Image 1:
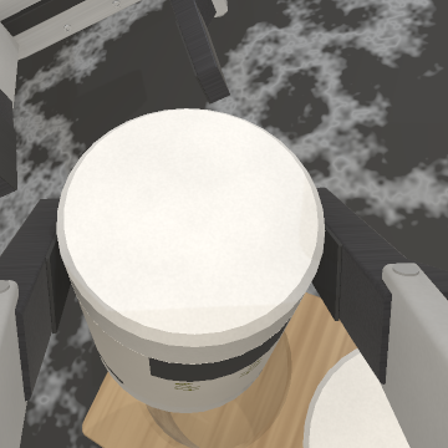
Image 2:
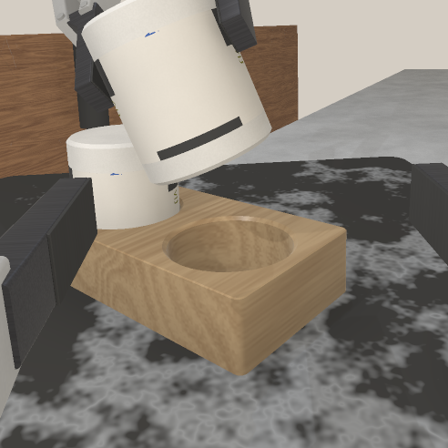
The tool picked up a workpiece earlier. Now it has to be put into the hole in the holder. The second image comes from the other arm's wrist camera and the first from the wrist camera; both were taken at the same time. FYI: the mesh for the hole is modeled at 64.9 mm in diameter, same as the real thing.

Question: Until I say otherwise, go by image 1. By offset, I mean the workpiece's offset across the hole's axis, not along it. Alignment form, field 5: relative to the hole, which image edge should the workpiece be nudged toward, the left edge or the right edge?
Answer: Left edge
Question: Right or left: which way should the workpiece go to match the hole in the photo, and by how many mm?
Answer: Left, 5.7 mm
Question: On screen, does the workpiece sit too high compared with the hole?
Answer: Yes
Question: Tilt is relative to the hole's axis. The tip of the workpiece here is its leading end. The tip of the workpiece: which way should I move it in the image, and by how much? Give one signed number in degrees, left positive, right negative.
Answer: -21°
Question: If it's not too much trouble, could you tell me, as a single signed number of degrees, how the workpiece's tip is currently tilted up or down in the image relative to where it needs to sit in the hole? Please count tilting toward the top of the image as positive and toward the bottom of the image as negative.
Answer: -2°
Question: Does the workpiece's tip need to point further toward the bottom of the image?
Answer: No
